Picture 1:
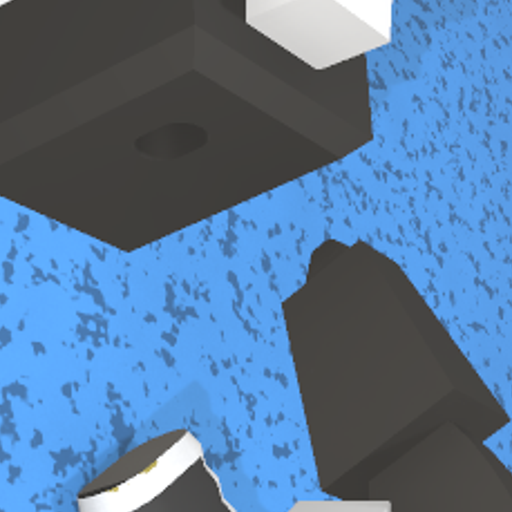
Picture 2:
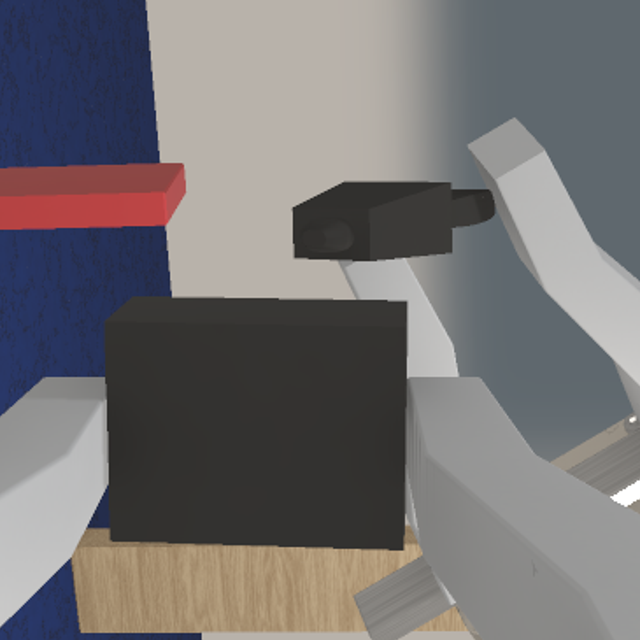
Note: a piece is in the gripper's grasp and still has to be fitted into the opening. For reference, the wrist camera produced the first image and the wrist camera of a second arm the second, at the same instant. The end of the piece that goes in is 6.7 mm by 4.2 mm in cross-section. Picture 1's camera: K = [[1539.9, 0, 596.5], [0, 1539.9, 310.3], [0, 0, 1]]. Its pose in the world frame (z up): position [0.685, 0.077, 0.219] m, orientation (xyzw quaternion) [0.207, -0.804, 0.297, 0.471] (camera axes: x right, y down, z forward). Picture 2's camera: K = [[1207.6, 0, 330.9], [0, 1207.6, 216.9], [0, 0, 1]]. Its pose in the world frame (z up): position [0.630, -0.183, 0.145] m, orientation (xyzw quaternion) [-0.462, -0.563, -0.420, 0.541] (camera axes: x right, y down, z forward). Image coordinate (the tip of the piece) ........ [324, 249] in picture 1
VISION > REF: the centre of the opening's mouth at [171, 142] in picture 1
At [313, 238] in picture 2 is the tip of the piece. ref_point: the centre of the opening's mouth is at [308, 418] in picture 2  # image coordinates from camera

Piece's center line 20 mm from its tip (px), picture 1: [389, 391]
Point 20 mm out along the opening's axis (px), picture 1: [175, 332]
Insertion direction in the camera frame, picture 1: [-0.14, -0.90, 0.41]
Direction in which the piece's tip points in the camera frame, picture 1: [-0.42, -0.72, 0.55]
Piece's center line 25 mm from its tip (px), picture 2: [389, 218]
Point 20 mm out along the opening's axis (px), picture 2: [321, 375]
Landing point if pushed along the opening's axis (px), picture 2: [311, 243]
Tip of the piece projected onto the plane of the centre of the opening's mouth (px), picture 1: [322, 221]

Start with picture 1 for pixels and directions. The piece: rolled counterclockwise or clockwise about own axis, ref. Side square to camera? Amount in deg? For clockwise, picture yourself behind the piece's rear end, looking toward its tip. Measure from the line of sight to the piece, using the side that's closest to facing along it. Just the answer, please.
24° counterclockwise

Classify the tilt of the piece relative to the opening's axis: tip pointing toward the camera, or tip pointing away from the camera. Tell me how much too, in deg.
15° away

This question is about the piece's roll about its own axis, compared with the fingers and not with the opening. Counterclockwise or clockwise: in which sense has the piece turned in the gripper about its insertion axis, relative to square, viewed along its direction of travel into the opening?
Counterclockwise

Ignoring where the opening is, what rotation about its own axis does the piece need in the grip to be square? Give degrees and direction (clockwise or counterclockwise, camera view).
32° clockwise

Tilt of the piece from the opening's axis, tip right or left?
Left

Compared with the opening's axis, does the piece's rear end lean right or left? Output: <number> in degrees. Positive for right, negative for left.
15

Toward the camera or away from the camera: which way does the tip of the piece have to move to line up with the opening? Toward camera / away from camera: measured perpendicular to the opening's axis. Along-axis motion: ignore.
Toward

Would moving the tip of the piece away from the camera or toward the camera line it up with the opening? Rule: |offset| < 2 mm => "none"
Toward
